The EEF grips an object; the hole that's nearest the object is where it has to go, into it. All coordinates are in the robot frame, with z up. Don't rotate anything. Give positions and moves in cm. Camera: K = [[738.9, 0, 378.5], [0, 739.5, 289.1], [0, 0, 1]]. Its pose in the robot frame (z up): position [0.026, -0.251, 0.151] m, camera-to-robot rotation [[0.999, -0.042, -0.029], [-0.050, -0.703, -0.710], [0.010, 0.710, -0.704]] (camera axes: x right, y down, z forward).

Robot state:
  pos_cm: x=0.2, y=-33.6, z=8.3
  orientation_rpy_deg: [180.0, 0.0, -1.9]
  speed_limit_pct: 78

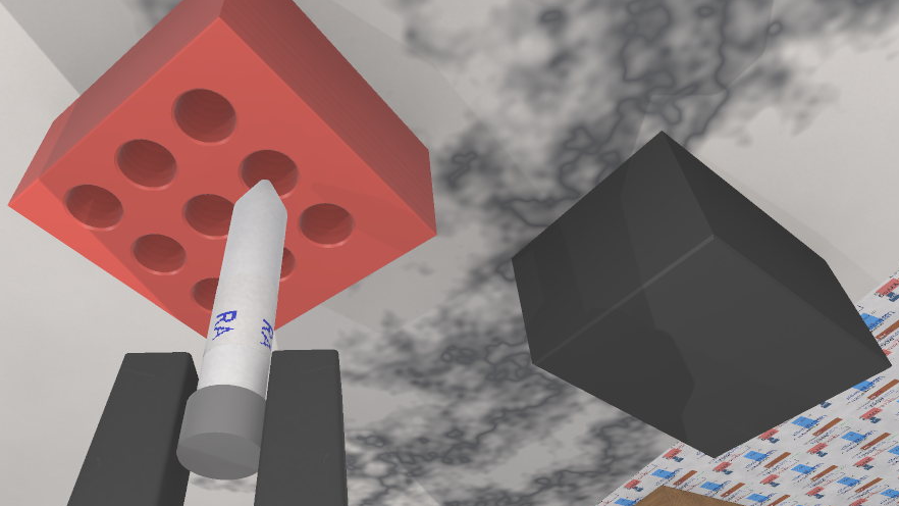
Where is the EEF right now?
x=0.2, y=-33.6, z=8.3
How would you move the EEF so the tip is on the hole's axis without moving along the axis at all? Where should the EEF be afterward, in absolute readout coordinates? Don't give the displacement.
x=0.2, y=-33.9, z=8.3
